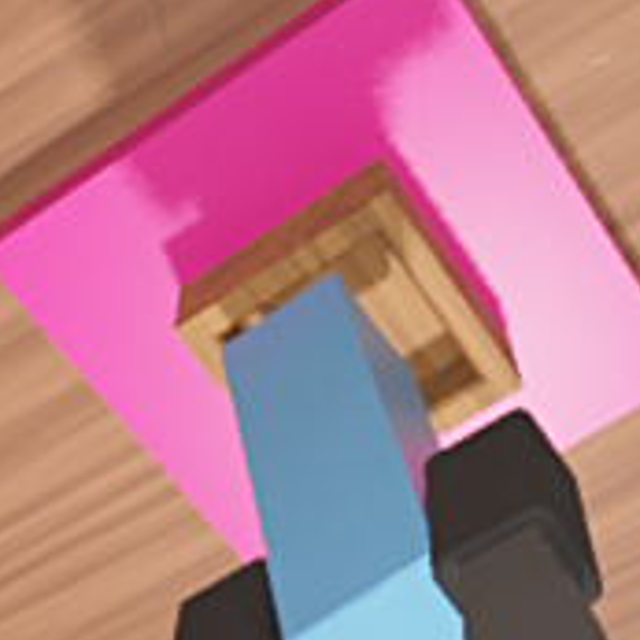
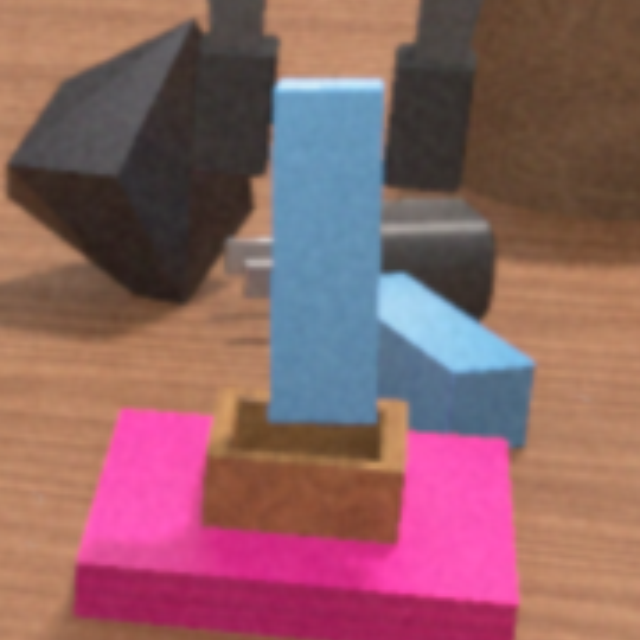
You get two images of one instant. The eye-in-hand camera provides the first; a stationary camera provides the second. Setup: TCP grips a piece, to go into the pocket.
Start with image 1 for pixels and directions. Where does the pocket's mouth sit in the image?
(351, 359)
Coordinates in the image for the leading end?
(315, 355)
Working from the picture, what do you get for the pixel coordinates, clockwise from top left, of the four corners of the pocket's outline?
(218, 338), (378, 235), (481, 380), (327, 473)
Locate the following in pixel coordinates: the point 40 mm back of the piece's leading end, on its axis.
(394, 606)
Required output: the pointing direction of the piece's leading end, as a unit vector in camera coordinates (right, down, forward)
[-0.19, -0.59, 0.78]
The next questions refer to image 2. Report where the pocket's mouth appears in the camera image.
(308, 427)
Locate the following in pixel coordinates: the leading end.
(323, 414)
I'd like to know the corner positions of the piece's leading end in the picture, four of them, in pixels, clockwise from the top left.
(273, 403), (376, 405), (376, 425), (269, 423)
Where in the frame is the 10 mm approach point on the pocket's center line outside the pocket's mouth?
(314, 361)
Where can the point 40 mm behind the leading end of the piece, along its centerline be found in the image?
(329, 124)
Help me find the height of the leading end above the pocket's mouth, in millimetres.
3.8 mm
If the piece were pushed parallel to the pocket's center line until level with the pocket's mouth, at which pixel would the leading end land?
(321, 439)
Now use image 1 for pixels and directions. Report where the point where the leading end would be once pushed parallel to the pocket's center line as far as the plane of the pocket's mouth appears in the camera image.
(314, 339)
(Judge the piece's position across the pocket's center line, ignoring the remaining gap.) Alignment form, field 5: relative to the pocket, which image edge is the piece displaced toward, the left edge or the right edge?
Left edge
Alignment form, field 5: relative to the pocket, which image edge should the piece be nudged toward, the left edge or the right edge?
Right edge
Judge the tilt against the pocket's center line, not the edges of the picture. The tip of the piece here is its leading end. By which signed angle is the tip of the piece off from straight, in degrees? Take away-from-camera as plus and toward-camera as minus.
-6.3°
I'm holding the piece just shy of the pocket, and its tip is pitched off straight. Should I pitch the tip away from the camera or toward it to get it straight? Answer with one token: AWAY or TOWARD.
AWAY
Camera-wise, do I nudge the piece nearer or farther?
farther
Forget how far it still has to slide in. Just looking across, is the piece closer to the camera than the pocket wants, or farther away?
closer
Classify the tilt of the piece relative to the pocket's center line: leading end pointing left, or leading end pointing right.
Left
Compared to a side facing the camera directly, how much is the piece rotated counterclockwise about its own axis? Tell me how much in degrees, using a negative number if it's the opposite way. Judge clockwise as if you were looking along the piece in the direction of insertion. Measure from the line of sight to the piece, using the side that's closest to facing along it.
19.3
